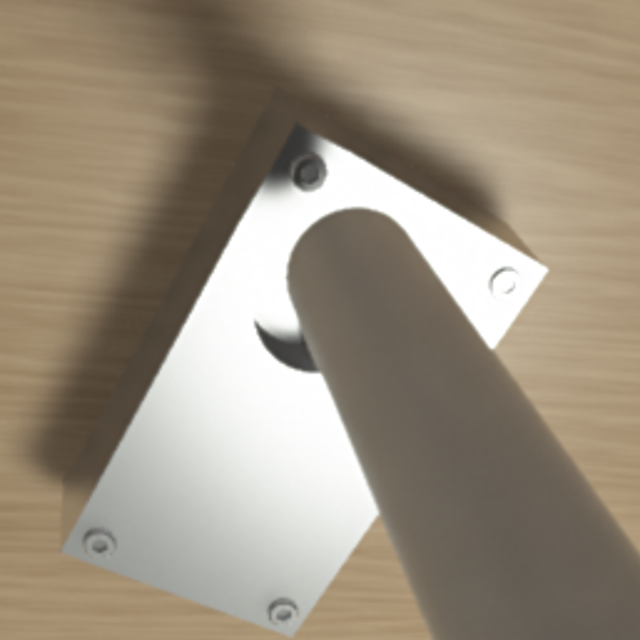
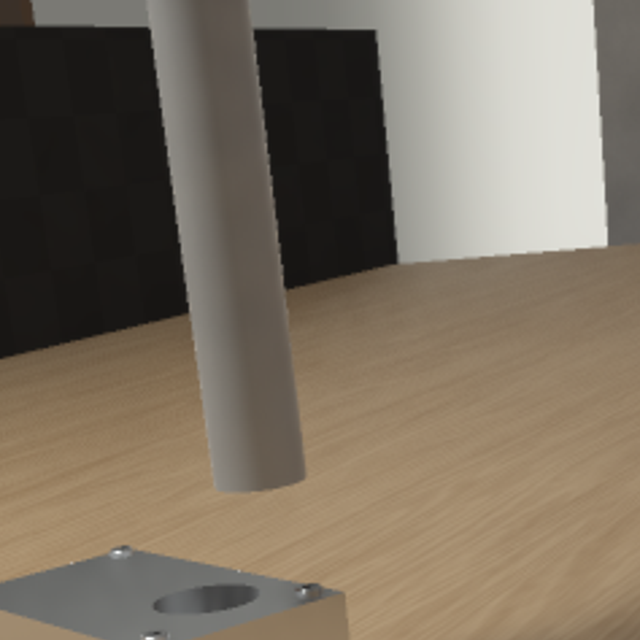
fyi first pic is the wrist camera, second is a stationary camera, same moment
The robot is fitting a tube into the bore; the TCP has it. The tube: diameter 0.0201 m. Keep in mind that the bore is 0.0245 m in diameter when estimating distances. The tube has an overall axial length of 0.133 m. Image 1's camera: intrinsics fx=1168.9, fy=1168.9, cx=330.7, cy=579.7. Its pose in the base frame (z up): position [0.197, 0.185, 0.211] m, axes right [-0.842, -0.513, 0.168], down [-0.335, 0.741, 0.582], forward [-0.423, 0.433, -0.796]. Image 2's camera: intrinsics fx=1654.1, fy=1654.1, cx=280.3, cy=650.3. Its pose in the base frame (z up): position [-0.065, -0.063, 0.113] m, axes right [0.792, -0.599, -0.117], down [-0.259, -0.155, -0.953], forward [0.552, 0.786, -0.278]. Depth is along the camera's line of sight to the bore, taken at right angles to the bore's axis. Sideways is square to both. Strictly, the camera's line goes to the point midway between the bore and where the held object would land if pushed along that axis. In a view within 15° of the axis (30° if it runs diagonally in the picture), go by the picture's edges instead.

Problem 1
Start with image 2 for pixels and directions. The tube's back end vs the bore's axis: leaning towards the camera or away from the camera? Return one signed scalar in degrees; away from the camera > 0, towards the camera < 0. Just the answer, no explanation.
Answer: -1.3
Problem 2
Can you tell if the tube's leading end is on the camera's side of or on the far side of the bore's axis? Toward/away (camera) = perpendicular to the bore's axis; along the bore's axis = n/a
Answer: camera's side
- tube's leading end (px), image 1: (352, 274)
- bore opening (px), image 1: (322, 310)
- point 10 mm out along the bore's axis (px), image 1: (332, 334)
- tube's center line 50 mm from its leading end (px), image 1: (444, 438)
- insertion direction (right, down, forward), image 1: [-0.17, -0.58, 0.80]
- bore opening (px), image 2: (206, 599)
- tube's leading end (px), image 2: (260, 481)
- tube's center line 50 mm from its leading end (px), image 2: (229, 243)
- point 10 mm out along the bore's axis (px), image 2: (200, 555)
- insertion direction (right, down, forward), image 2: [0.12, 0.95, 0.28]
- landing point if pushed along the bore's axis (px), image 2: (274, 598)
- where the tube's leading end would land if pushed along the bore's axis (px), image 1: (323, 215)
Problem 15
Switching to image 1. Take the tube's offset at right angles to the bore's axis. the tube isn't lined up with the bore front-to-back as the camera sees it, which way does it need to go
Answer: back, away from the camera
